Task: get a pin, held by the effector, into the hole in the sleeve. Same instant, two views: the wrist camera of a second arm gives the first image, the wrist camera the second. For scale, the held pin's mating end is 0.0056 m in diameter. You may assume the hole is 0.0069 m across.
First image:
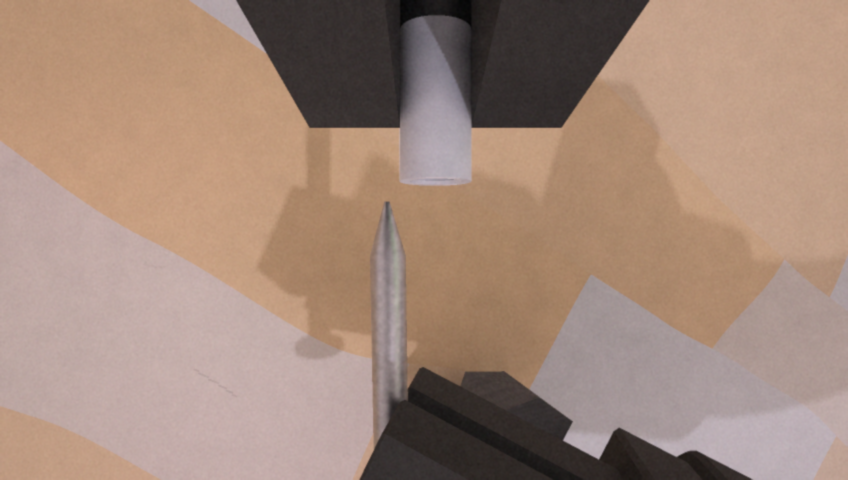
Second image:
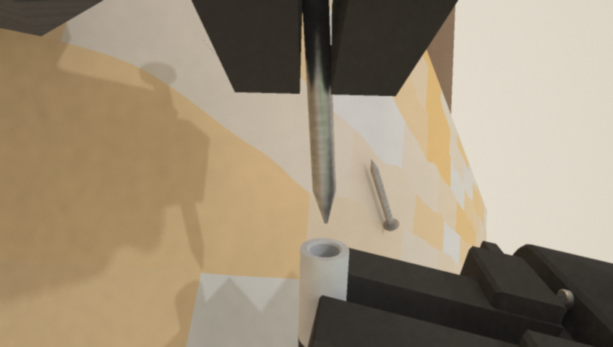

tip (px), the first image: (386, 201)
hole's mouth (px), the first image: (435, 181)
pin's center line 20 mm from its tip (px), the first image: (389, 328)
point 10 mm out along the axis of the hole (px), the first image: (435, 246)
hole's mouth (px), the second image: (324, 248)
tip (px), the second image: (325, 223)
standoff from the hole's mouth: 3.0 mm
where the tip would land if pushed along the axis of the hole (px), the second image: (325, 234)
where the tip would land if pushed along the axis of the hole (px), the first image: (386, 182)
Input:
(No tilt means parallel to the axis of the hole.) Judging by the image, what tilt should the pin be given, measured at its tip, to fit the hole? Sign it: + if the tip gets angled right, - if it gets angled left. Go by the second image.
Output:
-5°
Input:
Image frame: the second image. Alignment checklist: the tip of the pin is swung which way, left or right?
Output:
right
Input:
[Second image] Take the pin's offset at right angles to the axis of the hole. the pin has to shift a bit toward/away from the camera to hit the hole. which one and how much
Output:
toward, 7.5 mm
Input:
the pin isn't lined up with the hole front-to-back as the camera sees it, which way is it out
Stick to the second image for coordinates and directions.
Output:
back, away from the camera
